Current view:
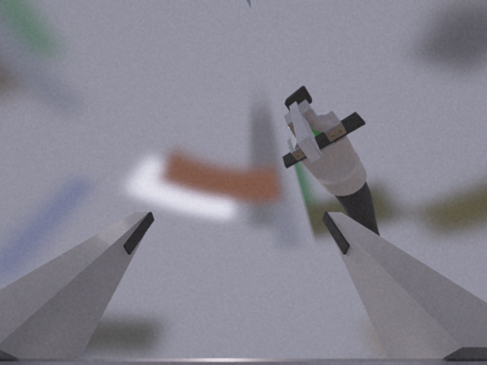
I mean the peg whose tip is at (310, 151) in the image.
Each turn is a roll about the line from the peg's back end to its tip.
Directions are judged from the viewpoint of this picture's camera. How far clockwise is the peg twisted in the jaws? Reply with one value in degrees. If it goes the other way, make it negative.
0

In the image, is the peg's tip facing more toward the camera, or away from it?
Toward
